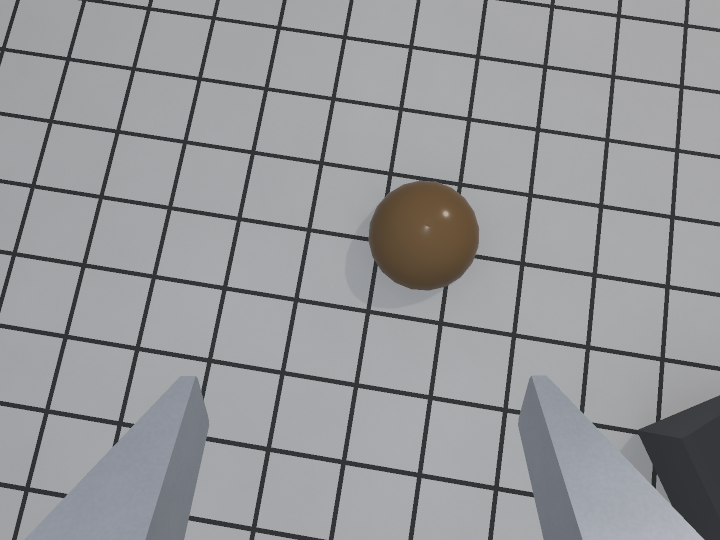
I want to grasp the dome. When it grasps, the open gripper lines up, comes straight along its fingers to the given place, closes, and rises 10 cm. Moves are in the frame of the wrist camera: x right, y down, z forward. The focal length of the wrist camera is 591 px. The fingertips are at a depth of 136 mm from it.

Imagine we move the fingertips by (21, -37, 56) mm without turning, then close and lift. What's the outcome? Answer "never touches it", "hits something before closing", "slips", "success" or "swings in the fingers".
slips
